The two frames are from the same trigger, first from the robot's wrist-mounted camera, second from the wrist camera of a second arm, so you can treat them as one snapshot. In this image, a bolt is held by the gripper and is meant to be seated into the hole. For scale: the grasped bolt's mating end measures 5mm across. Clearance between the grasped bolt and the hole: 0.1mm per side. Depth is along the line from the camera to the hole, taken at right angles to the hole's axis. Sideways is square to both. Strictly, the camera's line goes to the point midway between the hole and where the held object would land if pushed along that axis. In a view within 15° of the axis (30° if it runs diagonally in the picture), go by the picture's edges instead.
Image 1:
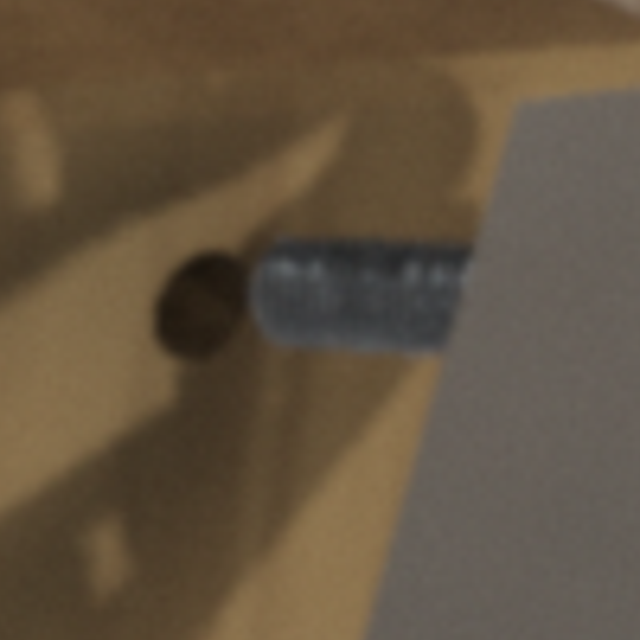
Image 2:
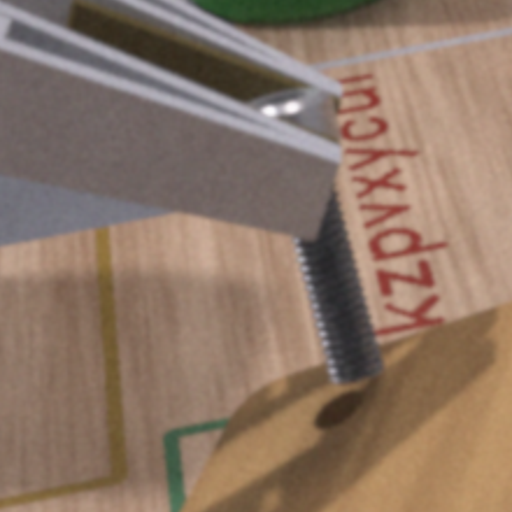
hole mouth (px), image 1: [202, 305]
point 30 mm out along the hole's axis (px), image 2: [122, 111]
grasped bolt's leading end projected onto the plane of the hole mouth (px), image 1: [261, 275]
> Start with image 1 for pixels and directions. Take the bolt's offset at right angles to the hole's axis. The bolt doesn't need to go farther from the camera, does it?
No, it doesn't.
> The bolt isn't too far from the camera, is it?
Yes, it is.
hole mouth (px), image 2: [338, 409]
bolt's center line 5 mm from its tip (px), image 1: [369, 294]
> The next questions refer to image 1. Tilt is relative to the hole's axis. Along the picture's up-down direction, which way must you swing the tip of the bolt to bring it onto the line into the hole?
Upward
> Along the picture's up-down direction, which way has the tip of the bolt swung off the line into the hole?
Downward
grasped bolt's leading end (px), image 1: [286, 290]
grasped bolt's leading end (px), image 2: [358, 375]
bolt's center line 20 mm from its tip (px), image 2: [292, 138]
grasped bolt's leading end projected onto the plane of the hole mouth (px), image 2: [370, 392]
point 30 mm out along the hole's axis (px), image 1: [625, 578]
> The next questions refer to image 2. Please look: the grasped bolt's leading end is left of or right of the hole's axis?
right
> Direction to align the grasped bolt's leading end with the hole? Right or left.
left
